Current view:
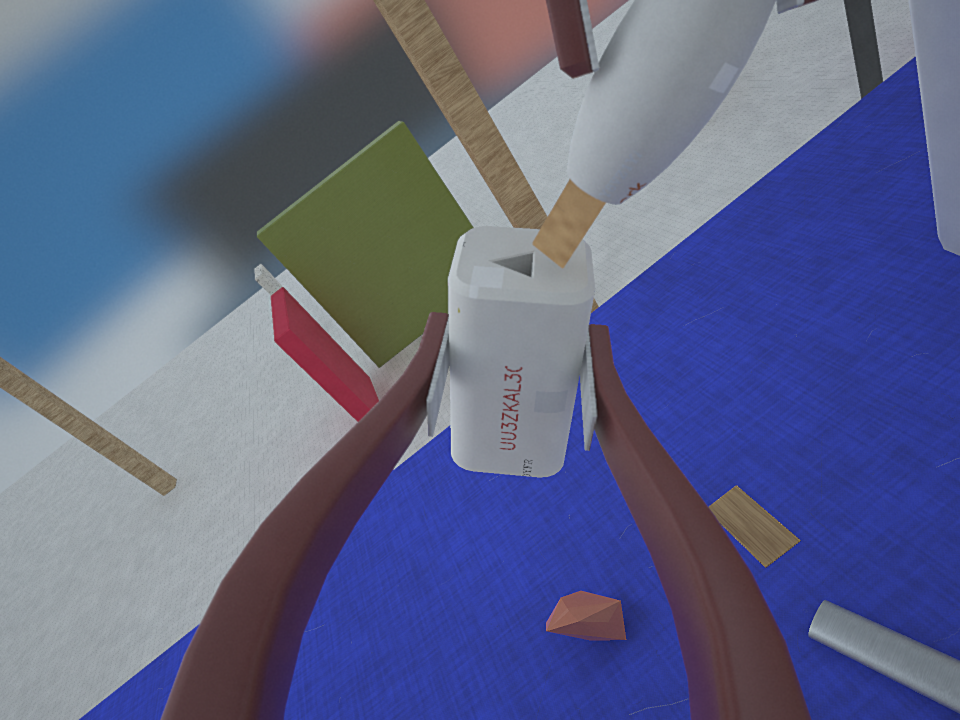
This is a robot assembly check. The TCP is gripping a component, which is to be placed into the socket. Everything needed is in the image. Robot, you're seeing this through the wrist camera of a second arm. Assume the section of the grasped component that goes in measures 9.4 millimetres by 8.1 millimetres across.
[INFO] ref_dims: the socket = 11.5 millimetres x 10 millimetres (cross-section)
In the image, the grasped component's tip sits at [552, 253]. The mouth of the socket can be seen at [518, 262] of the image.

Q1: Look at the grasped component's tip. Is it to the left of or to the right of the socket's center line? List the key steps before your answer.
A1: Tip at [552, 253], socket at [518, 262]
Gap along the axis ≈ 4.1 mm
Pushed straight in, it lands at [550, 269]
Its miss has a component of 32.3 px right
Scale that way ≈ 4.25 px/mm
Offset = 32.3 / 4.25 = 7.6 mm
Answer: Right
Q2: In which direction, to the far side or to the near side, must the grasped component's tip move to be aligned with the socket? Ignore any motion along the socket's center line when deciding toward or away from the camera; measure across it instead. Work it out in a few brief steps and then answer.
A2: Tip at [552, 253], socket at [518, 262]
Gap along the axis ≈ 4.1 mm
Pushed straight in, it lands at [550, 269]
Its miss has a component of 4.2 px to the near side
Scale that way ≈ 2.19 px/mm
Offset = 4.2 / 2.19 = 1.9 mm
Answer: Far side
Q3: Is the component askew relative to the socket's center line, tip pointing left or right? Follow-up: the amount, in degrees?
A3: Left, 23 degrees
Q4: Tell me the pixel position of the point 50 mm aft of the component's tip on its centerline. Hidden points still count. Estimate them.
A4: [691, 30]
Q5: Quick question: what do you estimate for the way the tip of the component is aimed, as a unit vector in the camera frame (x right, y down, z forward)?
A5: [-0.41, 0.67, 0.62]
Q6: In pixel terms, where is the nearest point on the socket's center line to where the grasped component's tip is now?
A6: [519, 247]
